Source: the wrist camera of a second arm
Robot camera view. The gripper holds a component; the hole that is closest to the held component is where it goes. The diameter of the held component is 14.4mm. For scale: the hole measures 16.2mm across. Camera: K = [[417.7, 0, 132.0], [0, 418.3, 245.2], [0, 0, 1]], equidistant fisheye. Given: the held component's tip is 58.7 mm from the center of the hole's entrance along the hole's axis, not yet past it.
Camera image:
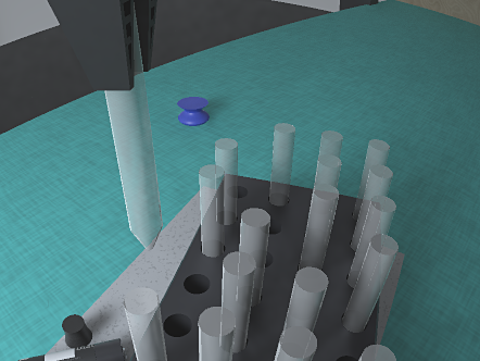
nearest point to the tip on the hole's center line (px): (170, 249)
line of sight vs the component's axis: 46.8 degrees
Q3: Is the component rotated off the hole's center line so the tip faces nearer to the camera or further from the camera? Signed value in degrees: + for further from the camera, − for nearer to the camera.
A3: 0.0
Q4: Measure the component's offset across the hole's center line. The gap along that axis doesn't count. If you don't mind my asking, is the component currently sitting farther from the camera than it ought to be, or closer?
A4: farther
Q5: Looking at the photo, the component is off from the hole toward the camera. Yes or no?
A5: No
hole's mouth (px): (177, 325)
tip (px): (149, 247)
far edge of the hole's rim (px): (176, 313)
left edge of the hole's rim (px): (163, 326)
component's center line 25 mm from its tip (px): (143, 204)
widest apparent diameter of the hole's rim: 29 px
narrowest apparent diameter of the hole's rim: 23 px
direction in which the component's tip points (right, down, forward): [0.14, 0.72, 0.68]
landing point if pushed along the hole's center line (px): (160, 322)
